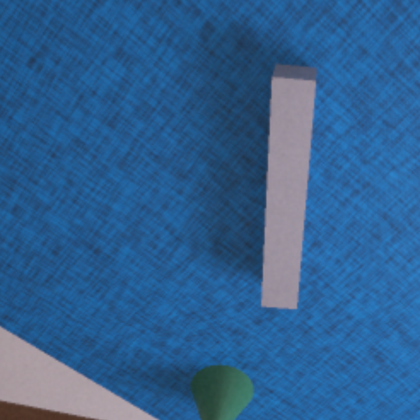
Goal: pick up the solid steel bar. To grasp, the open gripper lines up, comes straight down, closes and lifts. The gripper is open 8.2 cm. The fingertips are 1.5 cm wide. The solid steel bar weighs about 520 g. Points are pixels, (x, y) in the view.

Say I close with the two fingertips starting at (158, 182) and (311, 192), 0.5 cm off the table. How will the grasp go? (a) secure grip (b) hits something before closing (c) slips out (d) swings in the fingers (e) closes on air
a
